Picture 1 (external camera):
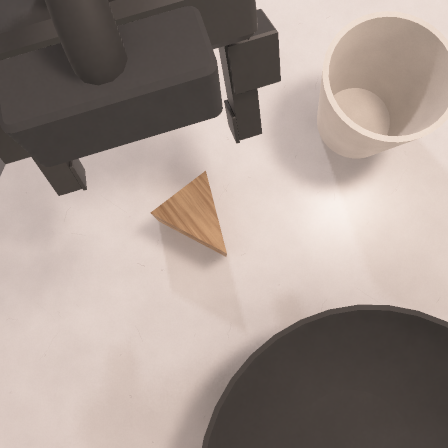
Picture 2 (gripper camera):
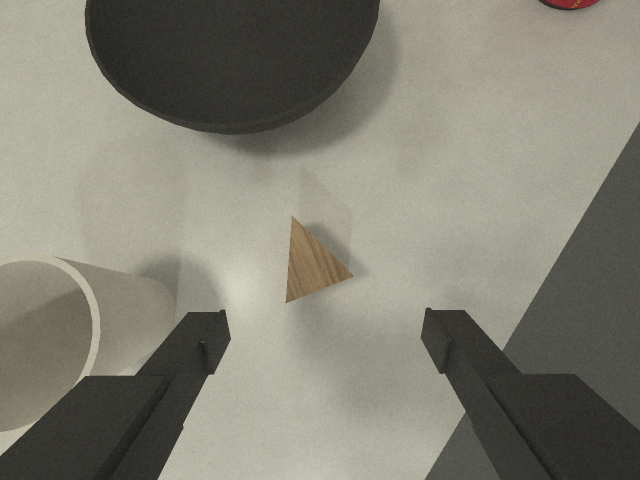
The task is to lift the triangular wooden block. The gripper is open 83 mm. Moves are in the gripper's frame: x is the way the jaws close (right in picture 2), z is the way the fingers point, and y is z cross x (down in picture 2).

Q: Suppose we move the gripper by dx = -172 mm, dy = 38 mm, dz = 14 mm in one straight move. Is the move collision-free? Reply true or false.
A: false

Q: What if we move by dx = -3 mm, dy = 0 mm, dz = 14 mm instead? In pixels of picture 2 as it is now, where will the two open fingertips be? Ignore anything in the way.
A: (232, 304) and (403, 302)

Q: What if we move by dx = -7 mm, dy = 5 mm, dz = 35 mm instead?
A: (241, 289) and (385, 287)

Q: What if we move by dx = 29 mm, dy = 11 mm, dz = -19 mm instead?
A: (292, 385) and (520, 384)

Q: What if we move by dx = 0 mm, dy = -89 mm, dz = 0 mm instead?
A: (180, 81) and (465, 74)

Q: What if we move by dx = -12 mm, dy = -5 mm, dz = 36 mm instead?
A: (230, 274) and (376, 272)

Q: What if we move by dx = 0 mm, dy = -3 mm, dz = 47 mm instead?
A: (257, 267) and (391, 265)

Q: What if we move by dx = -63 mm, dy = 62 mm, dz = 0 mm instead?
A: (129, 418) and (285, 418)

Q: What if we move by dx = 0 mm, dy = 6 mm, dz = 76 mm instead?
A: (268, 259) and (379, 258)
